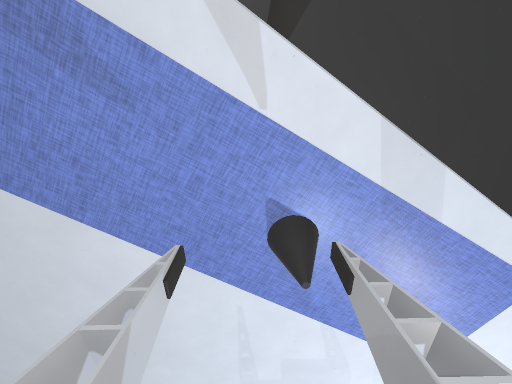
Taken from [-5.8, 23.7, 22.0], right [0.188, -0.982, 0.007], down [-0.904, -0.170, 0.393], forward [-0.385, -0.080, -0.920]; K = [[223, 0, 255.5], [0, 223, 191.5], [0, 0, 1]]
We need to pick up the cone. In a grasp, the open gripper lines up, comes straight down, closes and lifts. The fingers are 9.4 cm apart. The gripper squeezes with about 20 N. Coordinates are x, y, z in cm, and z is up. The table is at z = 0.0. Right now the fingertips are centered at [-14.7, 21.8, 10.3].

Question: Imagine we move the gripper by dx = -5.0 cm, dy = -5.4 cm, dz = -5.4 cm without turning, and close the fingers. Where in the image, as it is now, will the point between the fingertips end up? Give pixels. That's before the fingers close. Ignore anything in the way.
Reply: [301, 265]

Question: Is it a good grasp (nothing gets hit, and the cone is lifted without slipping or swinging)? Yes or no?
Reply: Yes

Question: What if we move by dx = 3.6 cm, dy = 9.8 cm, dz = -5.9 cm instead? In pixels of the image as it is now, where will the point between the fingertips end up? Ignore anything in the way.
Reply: [143, 148]

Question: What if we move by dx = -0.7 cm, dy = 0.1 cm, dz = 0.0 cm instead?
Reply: [253, 259]

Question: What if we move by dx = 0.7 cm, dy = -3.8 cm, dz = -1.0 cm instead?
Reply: [314, 242]

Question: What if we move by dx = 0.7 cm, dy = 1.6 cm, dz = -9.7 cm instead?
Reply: [242, 183]

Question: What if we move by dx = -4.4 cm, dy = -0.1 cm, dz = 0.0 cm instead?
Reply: [247, 300]

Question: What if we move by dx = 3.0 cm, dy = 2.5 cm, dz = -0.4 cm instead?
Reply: [225, 201]

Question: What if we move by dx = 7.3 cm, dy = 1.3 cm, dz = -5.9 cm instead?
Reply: [258, 122]

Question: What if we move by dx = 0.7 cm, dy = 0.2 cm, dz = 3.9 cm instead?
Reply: [256, 291]
